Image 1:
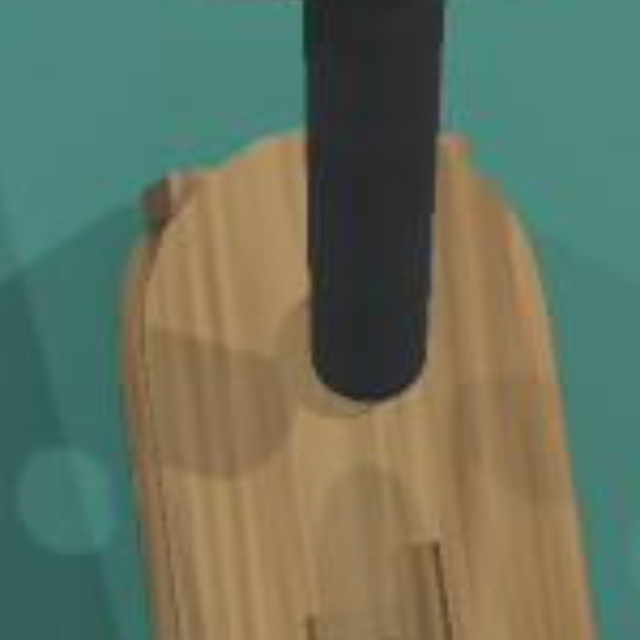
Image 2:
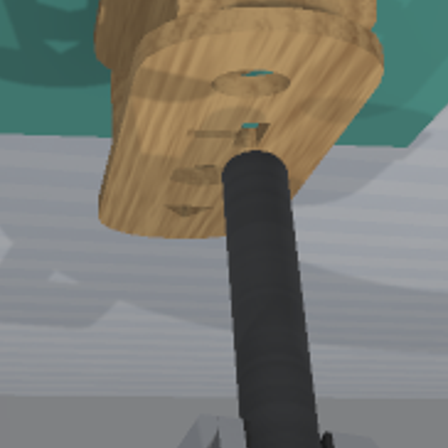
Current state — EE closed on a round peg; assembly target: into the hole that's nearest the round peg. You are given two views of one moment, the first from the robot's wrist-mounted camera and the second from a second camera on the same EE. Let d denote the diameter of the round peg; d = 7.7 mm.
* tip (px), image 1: (368, 351)
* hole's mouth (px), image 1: (340, 352)
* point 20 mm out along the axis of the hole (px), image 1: (393, 355)
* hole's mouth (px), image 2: (250, 84)
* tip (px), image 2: (254, 176)
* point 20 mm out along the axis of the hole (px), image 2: (257, 250)
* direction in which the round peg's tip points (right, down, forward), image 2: [-0.12, -0.76, 0.64]
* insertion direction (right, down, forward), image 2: [-0.05, -0.99, 0.12]
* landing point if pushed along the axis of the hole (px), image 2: (251, 83)
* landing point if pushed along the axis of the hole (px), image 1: (340, 349)
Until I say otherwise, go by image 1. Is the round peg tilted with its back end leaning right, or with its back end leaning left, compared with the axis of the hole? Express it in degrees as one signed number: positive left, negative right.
8
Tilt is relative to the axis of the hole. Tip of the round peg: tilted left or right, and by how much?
Right by 8°
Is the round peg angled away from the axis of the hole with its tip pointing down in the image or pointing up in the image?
down
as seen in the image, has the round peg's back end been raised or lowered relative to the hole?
it's been raised.
